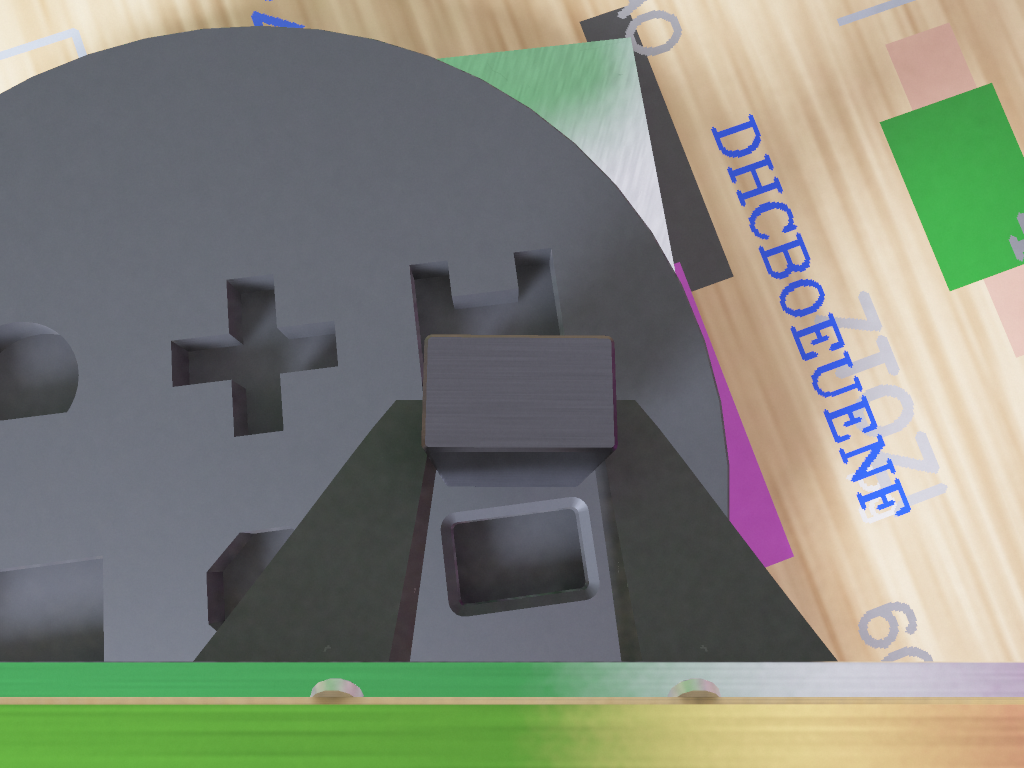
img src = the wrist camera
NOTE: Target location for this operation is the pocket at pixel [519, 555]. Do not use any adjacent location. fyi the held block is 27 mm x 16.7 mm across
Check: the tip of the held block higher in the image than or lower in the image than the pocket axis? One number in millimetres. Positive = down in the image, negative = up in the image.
-21.7

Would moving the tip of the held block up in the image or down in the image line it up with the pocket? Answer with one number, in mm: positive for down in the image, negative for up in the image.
+21.7

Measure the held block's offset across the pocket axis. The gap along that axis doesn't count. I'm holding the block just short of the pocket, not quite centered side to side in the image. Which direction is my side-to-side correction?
Rightward.

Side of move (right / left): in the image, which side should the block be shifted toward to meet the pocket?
Right

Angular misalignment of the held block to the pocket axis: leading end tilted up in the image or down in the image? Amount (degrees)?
down, 1°

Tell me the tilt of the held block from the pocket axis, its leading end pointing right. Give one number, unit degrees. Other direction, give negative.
-1

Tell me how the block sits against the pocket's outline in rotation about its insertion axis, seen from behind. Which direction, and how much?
Clockwise, 8 degrees

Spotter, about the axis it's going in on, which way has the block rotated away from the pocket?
Clockwise

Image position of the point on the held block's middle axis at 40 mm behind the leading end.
(518, 403)

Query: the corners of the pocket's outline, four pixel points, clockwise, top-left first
(449, 522), (578, 505), (590, 589), (458, 607)

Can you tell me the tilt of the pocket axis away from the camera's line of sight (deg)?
1°

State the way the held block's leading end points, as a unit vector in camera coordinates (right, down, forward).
[-0.03, 0.23, 0.97]

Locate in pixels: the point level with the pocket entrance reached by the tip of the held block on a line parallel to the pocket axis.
(512, 452)

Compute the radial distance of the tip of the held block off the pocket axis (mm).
21.8 mm
